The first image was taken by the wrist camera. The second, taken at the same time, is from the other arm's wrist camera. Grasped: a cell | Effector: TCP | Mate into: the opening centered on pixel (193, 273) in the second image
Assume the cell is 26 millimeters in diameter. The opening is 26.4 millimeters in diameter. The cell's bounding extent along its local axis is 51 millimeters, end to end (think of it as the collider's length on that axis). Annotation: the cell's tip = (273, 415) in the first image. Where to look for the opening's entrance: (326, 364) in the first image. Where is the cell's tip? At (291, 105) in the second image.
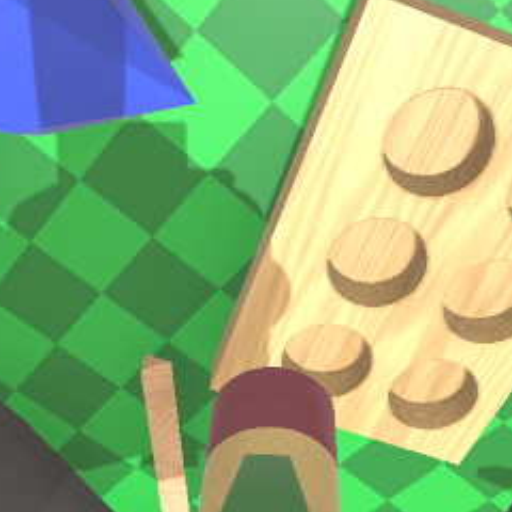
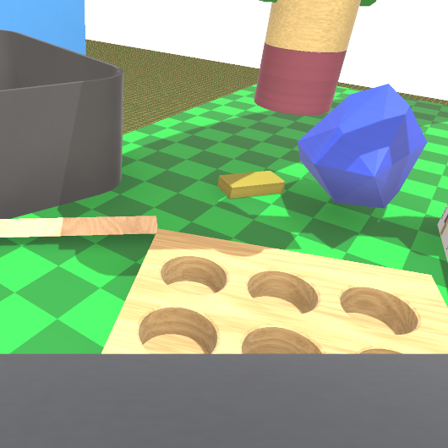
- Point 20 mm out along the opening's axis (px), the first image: (328, 406)
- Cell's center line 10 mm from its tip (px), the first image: (271, 446)
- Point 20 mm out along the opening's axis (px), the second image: (199, 229)
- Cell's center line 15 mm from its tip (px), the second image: (301, 59)
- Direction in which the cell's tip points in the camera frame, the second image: [-0.04, 0.83, 0.55]
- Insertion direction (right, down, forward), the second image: [-0.04, 0.83, 0.56]
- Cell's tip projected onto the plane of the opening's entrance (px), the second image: (257, 251)
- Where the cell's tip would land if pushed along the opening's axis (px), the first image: (277, 270)

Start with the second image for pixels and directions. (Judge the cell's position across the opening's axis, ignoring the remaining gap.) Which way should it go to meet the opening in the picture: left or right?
Left

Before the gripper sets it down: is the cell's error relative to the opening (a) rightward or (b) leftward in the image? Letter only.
a

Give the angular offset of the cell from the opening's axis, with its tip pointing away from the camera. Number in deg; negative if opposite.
-0.1

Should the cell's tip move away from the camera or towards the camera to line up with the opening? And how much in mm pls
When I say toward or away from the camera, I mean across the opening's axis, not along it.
24.6 mm towards

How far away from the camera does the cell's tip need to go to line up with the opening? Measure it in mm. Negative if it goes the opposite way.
-24.6

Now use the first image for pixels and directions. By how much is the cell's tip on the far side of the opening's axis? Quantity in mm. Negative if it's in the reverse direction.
-31.4

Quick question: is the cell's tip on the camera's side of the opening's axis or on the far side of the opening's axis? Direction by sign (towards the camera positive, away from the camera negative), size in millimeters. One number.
31.4
